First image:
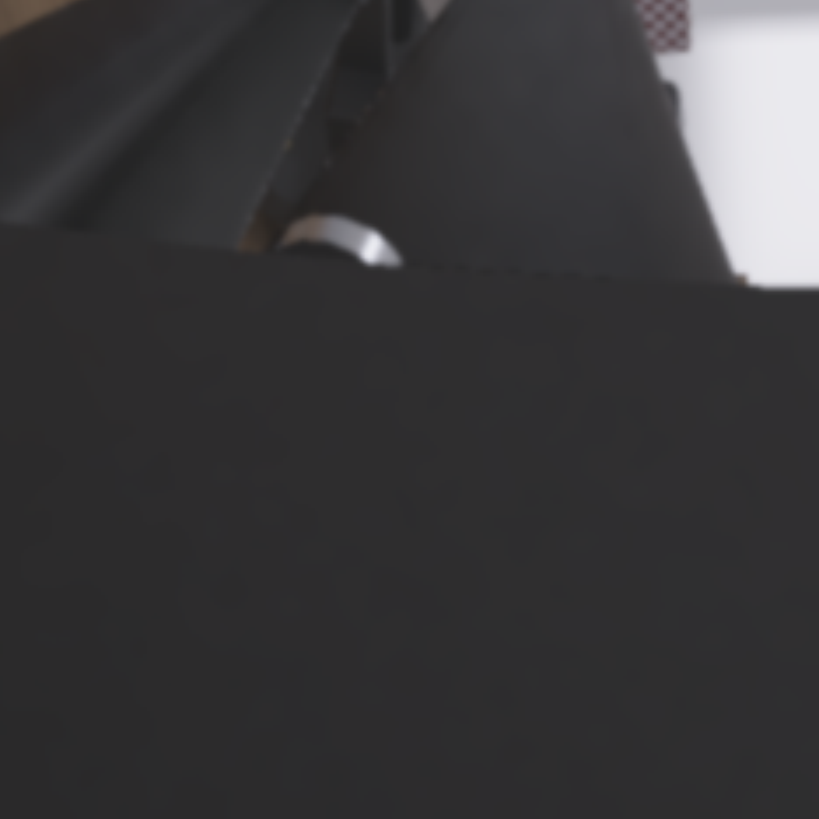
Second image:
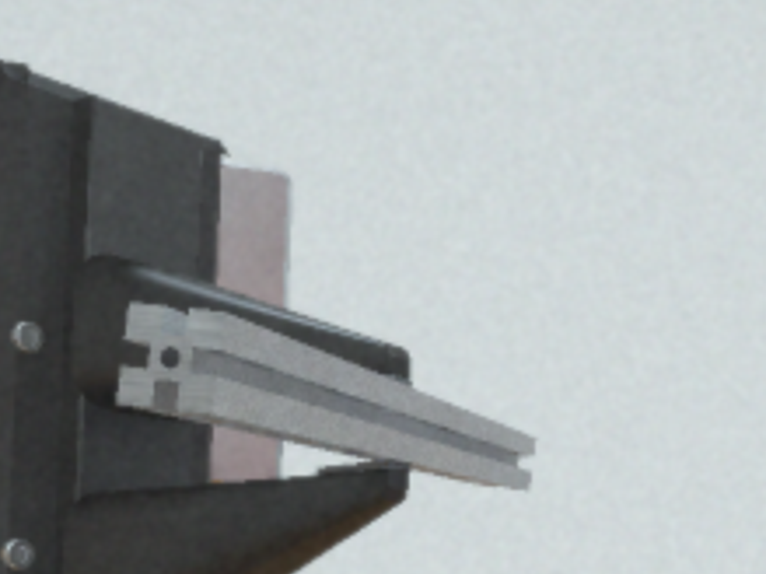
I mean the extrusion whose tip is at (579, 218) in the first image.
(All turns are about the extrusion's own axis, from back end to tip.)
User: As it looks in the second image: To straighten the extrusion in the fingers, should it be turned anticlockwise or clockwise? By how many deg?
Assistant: 7 deg anticlockwise

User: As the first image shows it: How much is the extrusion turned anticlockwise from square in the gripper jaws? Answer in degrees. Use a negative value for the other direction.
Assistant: 7

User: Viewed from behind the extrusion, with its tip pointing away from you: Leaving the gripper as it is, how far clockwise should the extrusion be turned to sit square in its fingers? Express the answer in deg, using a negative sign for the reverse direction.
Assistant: 7
